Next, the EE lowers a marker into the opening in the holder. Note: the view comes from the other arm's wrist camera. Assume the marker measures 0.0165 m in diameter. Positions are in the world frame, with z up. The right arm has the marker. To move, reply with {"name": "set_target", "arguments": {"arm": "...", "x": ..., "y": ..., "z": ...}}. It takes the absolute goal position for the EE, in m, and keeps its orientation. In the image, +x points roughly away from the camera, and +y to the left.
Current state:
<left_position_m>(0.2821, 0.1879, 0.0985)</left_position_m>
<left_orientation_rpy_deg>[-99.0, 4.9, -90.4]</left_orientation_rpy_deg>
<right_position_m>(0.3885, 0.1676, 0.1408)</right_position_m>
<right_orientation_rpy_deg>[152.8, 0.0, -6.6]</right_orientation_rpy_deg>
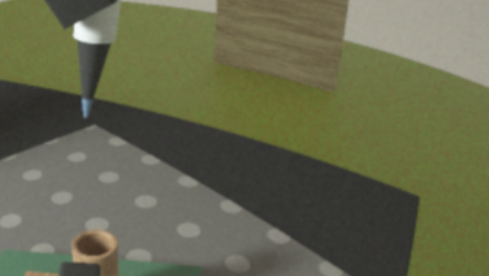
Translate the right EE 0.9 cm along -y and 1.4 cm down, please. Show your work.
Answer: Now at (0.3885, 0.1676, 0.1408)
Move by (0.0000, -0.0090, -0.0140)
x: 0.3885 + 0.0000 = 0.3885
y: 0.1676 - 0.0090 = 0.1586
z: 0.1408 - 0.0140 = 0.1268
Final answer: {"name": "set_target", "arguments": {"arm": "right", "x": 0.3885, "y": 0.1586, "z": 0.1268}}
